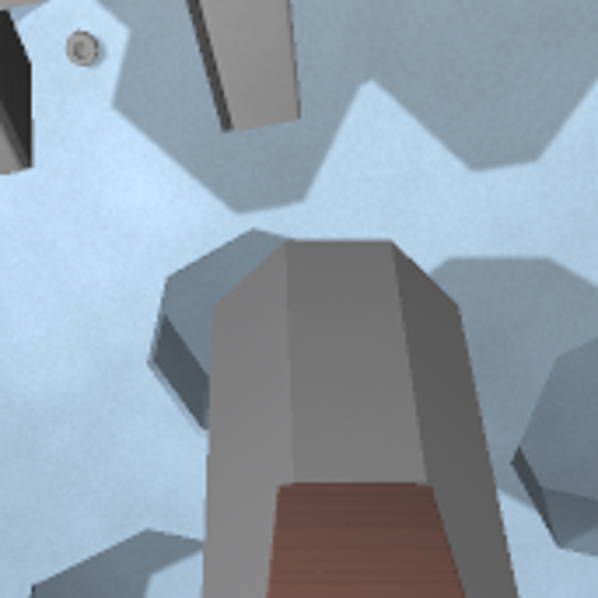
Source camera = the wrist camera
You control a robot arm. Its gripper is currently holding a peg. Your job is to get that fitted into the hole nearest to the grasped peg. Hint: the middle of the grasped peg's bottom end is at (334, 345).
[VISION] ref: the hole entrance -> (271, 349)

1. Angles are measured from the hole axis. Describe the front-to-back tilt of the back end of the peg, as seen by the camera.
Leaning away from the camera

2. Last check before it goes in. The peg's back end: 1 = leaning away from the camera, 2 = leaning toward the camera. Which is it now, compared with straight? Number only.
1

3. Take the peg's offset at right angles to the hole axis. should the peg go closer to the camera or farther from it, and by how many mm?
farther from the camera, 12.0 mm

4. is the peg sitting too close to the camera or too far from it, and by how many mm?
too close to the camera, 12.0 mm
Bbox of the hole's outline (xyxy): [156, 238, 387, 448]
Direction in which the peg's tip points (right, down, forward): [-0.02, -0.70, 0.71]
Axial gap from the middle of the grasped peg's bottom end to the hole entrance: 22.6 mm
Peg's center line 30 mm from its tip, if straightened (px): (341, 448)
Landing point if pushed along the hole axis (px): (329, 282)
